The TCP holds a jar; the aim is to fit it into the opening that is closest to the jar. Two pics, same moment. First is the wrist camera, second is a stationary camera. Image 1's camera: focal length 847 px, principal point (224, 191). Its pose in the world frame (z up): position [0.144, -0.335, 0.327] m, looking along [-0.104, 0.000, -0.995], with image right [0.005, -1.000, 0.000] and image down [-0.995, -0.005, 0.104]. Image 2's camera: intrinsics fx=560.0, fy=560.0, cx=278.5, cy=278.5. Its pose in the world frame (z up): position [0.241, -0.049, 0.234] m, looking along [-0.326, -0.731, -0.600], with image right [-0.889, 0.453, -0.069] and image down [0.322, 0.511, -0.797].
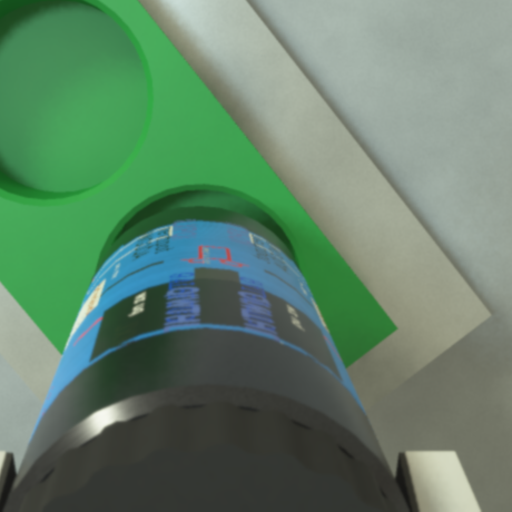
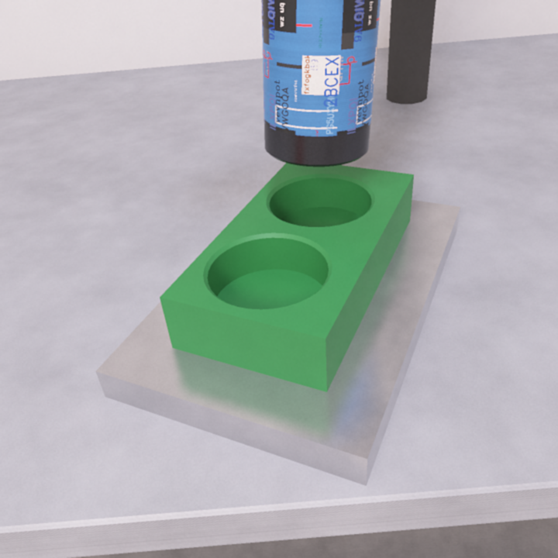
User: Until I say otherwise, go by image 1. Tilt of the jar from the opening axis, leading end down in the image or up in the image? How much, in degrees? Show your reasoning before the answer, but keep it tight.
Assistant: Leading end at (198, 312)
50 mm back along its center line: (200, 386)
If it were straight, that would be at (191, 367)
The difference has a component of 19.4 px down in the image
At about 4.31 px/mm, that's 19.4 / 4.31 = 4.5 mm
Its tail end leans asin(4.5 / 50) = 5° that way, so its leading end points up in the image
Answer: up, 5 deg
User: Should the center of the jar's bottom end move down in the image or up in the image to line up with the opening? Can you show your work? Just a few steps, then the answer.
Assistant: Leading end at (198, 312), opening at (201, 291)
Gap along the axis ≈ 34.5 mm
Pushed straight in, it lands at (201, 286)
Its miss has a component of 4.9 px up in the image
Scale that way ≈ 3.03 px/mm
Offset = 4.9 / 3.03 = 1.6 mm
Answer: down
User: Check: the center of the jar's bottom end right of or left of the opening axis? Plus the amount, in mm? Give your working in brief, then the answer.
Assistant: Leading end at (198, 312), opening at (201, 291)
Gap along the axis ≈ 34.5 mm
Pushed straight in, it lands at (201, 286)
Its miss has a component of 0.2 px right
Scale that way ≈ 3.08 px/mm
Offset = 0.2 / 3.08 = 0.1 mm
Answer: right, 0.1 mm
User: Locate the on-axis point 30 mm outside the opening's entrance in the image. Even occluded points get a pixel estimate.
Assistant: (198, 314)
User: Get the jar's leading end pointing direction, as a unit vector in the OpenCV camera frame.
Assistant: [-0.04, -0.19, 0.98]
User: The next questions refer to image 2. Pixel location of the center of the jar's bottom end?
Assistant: (316, 149)
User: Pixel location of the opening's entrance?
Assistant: (320, 198)
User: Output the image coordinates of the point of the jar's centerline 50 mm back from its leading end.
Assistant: (318, 62)
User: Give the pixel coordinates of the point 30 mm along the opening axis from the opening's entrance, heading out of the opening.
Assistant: (318, 155)
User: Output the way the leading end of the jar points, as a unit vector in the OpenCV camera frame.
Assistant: [0.01, 0.84, 0.54]
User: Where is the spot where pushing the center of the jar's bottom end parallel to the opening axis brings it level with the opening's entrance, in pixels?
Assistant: (317, 199)
